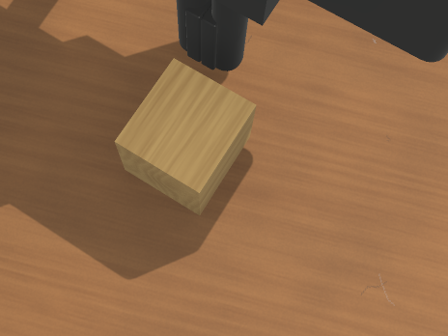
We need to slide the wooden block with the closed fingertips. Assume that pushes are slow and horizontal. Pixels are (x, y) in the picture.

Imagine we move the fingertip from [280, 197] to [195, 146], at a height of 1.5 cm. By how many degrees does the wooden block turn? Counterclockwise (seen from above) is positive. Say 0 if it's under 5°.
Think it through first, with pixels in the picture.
In the picture, it goes mostly left.
The center of mass is at [187, 139].
The push's line passes through the center of mass.
Pushing left, through the center of mass, slides it with almost no turn.
Answer: 0
